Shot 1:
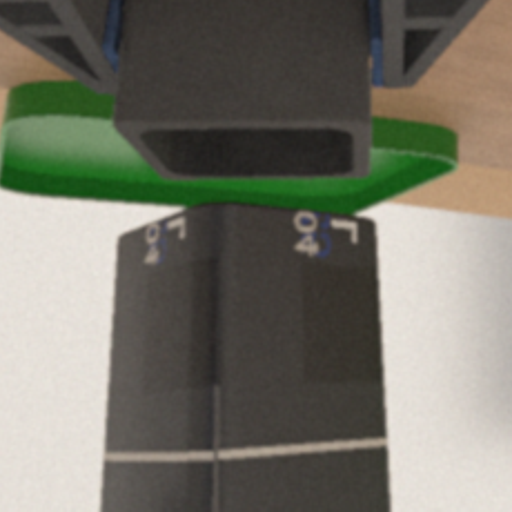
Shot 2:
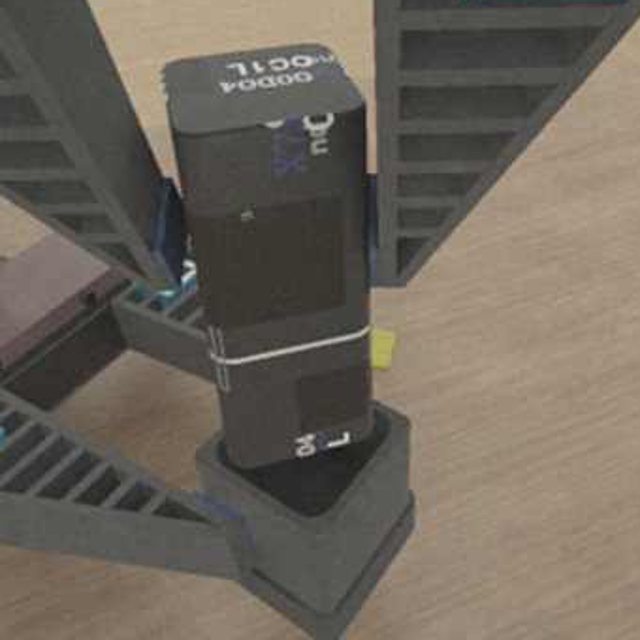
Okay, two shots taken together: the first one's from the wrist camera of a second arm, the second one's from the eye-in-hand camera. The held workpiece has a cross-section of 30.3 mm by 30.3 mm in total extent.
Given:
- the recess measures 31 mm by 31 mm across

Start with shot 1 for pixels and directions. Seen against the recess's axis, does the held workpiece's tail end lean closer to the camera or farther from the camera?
Closer
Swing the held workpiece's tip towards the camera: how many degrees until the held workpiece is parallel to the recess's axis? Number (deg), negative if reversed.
2
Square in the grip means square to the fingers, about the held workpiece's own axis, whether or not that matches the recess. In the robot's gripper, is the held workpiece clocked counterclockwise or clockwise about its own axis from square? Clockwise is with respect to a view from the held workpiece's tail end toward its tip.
Counterclockwise
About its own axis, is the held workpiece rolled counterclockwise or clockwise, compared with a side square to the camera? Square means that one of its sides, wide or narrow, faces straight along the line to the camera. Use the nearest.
Clockwise
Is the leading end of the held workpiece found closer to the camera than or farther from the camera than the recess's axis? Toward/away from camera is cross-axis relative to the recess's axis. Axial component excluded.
Closer
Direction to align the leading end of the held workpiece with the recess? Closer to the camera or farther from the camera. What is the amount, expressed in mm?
Farther, 2 mm
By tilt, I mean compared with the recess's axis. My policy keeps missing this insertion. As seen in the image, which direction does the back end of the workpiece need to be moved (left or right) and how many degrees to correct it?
Left, 2 degrees
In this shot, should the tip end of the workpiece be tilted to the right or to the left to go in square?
It should be tilted to the right.
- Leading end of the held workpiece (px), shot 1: (246,227)
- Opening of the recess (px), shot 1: (254,154)
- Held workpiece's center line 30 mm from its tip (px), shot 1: (245,452)
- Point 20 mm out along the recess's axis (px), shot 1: (249,288)
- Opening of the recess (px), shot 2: (304,438)
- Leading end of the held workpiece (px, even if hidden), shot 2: (291,401)
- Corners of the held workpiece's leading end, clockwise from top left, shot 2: (215,369), (339,342), (375,436), (234,472)
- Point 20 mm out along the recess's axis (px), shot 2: (297,377)
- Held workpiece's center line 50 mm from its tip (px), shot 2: (271,209)
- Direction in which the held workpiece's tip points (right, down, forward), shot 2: [0.02, 0.83, 0.55]
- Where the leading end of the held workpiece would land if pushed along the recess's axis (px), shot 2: (295,435)
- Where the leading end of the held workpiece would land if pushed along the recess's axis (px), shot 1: (249,151)
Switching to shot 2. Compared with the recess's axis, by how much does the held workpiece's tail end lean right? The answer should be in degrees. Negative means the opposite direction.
1
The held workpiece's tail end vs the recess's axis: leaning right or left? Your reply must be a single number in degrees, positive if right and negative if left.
1
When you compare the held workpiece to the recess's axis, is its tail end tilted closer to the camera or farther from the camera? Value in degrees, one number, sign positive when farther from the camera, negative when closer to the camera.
2
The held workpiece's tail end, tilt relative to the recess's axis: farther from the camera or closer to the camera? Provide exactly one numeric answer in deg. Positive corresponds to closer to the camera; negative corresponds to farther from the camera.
-2
